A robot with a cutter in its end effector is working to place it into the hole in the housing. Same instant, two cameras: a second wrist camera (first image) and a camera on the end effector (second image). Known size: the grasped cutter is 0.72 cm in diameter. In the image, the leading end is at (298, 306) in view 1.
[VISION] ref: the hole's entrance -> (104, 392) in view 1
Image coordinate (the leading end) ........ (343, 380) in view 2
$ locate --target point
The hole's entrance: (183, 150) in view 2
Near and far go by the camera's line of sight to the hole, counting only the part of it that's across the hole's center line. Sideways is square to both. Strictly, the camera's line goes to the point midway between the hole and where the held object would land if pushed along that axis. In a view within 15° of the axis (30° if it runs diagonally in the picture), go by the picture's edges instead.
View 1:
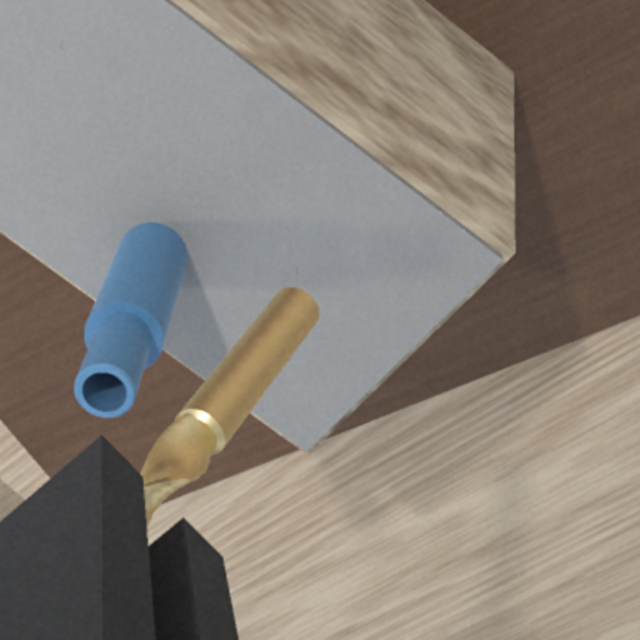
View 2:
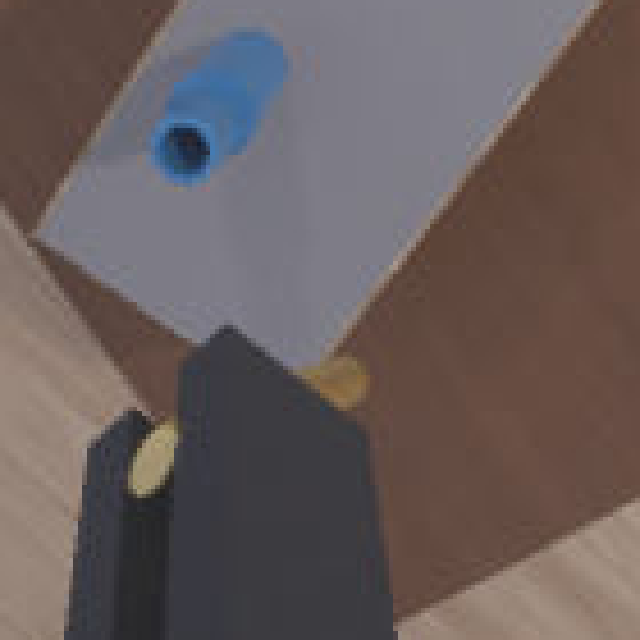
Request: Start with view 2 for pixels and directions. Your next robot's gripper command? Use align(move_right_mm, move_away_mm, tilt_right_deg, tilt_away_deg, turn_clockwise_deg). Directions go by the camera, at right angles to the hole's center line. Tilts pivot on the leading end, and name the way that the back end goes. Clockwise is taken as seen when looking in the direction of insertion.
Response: align(-33.9, -18.3, 15, 15, 0)
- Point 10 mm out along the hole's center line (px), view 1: (93, 424)
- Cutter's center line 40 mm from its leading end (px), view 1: (171, 469)
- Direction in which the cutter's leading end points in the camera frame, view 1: [0.50, -0.50, 0.71]
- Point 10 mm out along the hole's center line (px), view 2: (167, 171)
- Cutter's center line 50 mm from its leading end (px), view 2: (234, 426)
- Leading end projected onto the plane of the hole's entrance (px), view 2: (350, 351)
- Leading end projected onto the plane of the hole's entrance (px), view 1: (300, 277)

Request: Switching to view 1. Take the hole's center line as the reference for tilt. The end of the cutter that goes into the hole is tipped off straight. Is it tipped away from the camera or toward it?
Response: toward

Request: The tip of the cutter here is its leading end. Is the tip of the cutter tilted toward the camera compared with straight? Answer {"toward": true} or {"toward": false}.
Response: {"toward": true}

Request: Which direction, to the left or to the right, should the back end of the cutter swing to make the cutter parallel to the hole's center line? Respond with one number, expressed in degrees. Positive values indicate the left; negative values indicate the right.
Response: -18

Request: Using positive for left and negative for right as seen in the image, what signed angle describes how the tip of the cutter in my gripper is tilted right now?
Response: -18°
